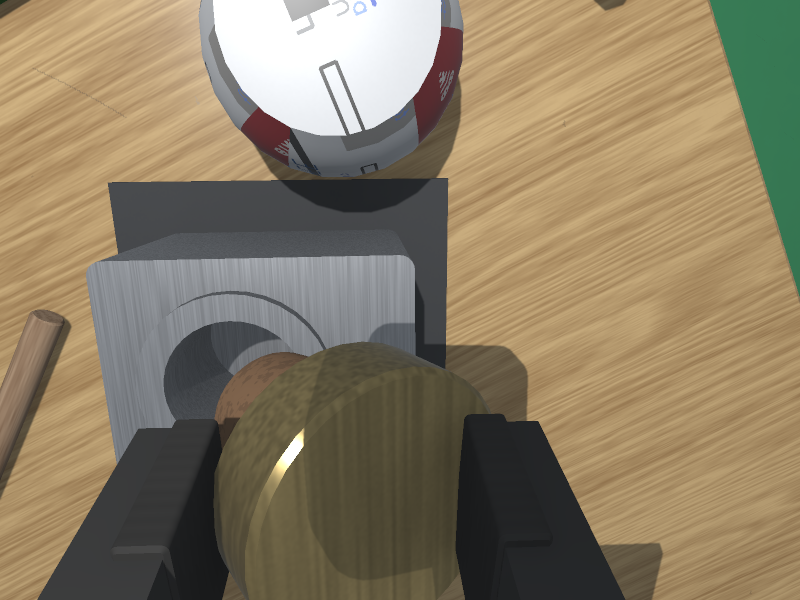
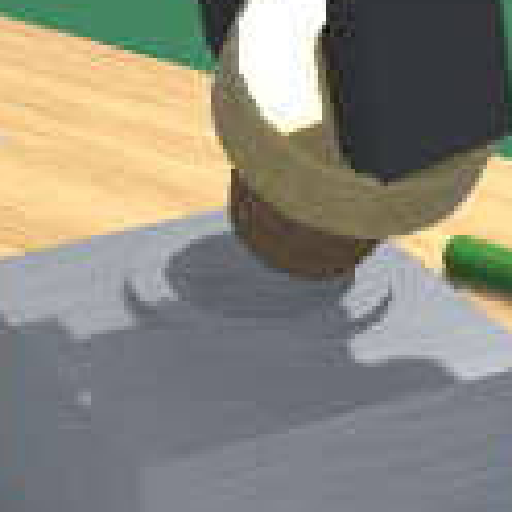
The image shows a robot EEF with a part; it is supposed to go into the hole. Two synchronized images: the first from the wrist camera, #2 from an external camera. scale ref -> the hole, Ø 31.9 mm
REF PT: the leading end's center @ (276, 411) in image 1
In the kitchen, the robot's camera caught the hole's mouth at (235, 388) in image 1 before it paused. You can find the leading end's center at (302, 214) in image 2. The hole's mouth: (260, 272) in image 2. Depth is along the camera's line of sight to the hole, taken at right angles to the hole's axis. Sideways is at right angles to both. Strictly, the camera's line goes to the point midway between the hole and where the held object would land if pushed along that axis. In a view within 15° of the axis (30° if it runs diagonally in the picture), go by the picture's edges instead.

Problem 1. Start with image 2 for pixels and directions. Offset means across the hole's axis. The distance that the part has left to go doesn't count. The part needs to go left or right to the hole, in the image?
Left

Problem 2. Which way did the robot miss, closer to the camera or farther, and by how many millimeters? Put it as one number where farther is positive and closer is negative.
-9 mm

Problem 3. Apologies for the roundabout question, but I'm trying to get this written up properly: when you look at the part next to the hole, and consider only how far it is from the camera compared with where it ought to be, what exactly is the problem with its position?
It's too close to the camera

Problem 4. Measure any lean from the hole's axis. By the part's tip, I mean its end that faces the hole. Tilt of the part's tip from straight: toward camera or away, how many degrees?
Away, 29.2°

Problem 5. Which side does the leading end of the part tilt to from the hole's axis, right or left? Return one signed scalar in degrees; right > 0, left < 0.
-14.3
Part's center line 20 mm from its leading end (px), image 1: (324, 453)
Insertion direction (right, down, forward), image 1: [-0.06, -0.26, 0.96]
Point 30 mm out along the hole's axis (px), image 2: (261, 109)
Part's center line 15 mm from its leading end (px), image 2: (326, 162)
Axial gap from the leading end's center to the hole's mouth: 16 mm
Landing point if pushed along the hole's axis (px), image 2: (301, 300)
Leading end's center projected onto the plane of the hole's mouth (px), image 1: (286, 381)

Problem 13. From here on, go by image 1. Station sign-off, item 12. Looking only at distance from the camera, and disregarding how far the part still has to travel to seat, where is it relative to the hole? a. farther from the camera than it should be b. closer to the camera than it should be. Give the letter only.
b

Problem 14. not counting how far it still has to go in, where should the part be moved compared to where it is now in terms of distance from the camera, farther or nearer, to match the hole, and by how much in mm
farther, 6 mm
